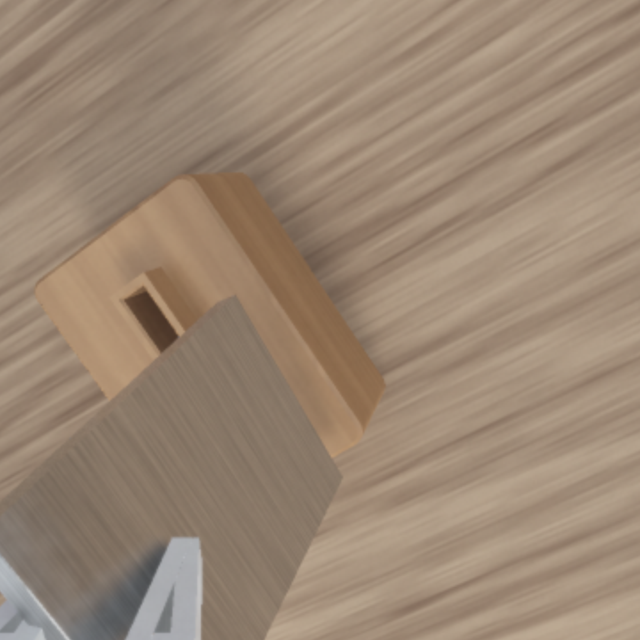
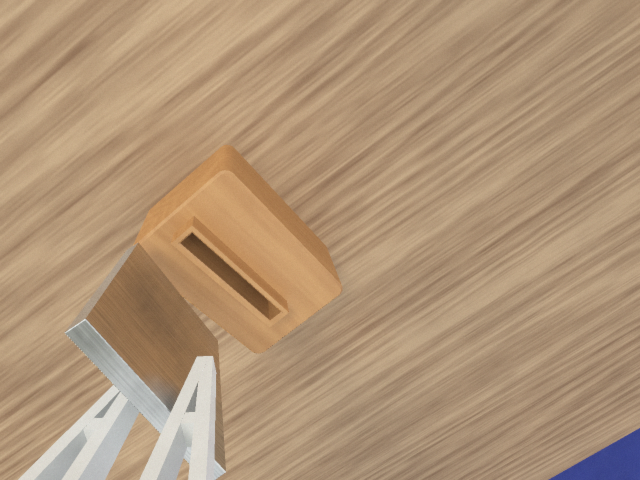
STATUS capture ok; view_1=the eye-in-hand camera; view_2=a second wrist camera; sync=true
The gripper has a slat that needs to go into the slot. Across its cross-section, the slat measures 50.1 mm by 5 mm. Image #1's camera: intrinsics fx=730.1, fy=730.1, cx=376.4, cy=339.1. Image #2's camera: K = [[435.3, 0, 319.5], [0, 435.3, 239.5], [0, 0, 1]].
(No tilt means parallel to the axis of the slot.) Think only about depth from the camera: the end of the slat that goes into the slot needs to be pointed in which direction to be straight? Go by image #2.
Toward the camera
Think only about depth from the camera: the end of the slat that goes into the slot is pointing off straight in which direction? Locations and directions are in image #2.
Away from the camera
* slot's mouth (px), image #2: x=233, y=280
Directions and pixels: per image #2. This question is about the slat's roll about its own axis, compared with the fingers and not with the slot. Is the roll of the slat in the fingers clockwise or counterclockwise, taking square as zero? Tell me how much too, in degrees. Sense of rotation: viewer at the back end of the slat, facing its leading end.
counterclockwise, 27°
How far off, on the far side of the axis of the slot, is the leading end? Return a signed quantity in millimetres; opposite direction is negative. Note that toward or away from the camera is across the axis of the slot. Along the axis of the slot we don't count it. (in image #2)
7
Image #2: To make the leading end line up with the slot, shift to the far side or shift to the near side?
near side
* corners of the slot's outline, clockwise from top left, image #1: x=122, y=300, x=142, y=285, x=267, y=465, x=246, y=477
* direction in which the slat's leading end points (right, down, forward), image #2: [-0.25, -0.21, 0.95]
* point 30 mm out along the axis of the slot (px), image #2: x=233, y=326
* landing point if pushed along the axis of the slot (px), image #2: x=176, y=290
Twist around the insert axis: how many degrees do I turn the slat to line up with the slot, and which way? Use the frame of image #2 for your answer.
9°, counterclockwise
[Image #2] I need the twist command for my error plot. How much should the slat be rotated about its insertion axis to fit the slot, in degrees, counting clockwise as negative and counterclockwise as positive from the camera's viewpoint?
9°
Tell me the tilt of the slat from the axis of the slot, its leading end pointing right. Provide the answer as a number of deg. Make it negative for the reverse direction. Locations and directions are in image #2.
-2
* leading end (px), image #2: x=174, y=297
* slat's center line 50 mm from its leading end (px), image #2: x=162, y=356
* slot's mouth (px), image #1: x=195, y=383
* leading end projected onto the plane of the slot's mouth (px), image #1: x=289, y=386
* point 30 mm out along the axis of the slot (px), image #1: x=135, y=428
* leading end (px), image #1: x=283, y=392
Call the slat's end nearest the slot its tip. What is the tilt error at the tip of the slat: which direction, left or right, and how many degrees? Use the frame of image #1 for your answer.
Right, 6°
